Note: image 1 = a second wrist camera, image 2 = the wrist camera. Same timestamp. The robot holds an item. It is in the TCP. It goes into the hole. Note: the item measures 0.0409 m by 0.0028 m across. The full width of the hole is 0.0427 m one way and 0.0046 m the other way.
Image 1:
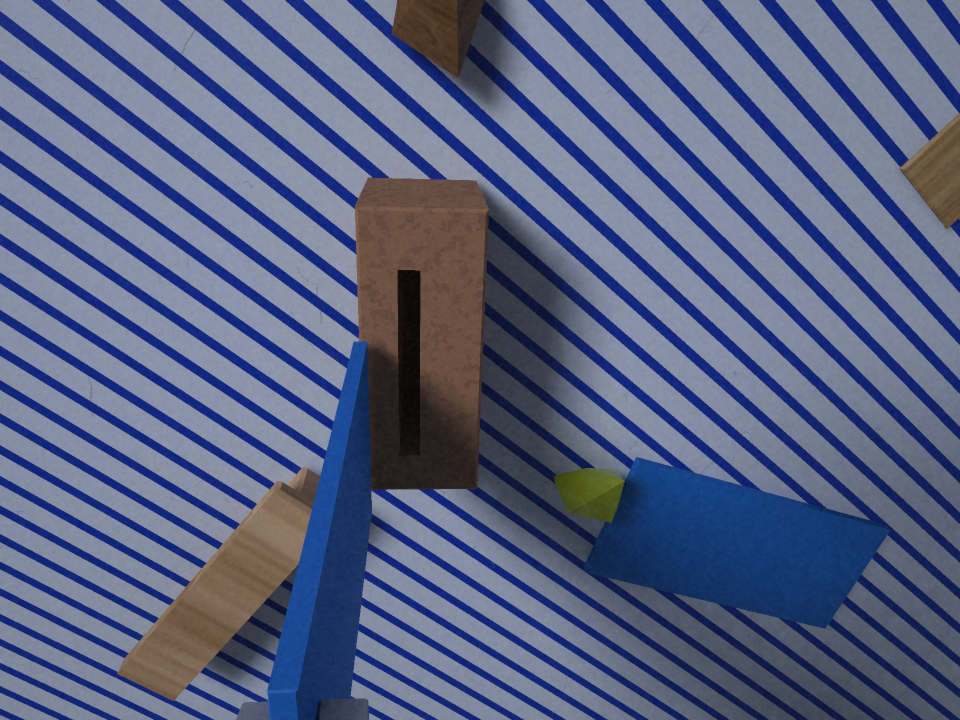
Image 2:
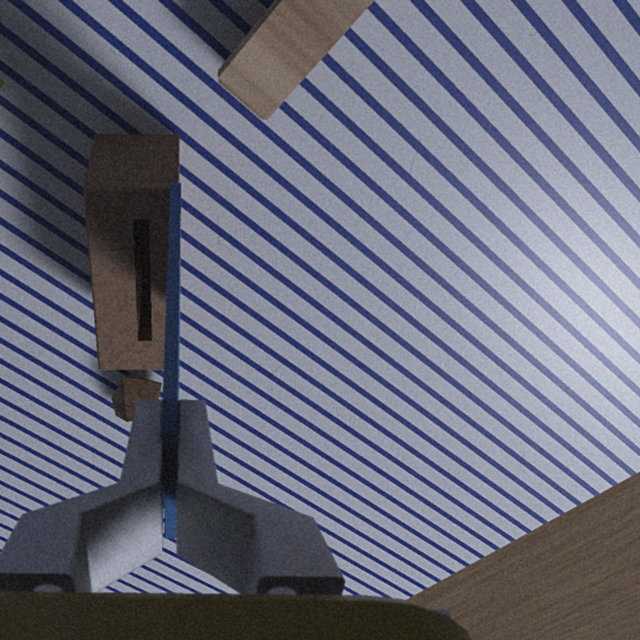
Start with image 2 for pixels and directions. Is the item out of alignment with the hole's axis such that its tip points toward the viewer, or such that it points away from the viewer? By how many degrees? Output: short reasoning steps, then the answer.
Tip at (175, 249)
50 mm back along its center line: (173, 360)
If it were straight, that would be at (173, 360)
The difference has a component of 0.1 px toward the viewer
At about 3.31 px/mm, that's 0.1 / 3.31 = 0.0 mm
Its tail end leans asin(0.0 / 50) = 0° that way
So: 0°

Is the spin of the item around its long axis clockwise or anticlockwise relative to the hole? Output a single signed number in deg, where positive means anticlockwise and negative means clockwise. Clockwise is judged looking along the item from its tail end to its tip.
0

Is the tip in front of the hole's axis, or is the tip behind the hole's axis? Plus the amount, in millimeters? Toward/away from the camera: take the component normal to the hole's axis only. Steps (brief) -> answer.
Image 2: tip at (175, 249), hole at (143, 284)
Image 1: tip at (363, 430), hole at (409, 368)
Let g be the gap along the axis, d the offset away from image 2's camera, and s the offset to the right in image 2
s ≈ 8.9 mm
In image 2 it looks -10.4 mm out along the axis: 0.55 g + 0.83 d - 0.03 s = -10.4
In image 1 it looks 13.7 mm out along the axis: 0.4 g - 0.92 d - 0.01 s = 13.7
Solving: g = 2.5 mm, d = -13.9 mm
So: 13.9 mm in front
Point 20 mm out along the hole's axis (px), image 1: (407, 411)
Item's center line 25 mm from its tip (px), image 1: (352, 496)
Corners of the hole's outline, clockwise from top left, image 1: (397, 269), (420, 270), (419, 455), (399, 455)
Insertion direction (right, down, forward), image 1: [-0.07, -0.39, 0.92]
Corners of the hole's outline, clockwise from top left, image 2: (132, 219), (149, 219), (152, 341), (137, 341)
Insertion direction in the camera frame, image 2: [0.01, -0.67, 0.74]
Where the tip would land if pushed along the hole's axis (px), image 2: (175, 244)
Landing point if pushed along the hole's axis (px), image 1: (364, 424)
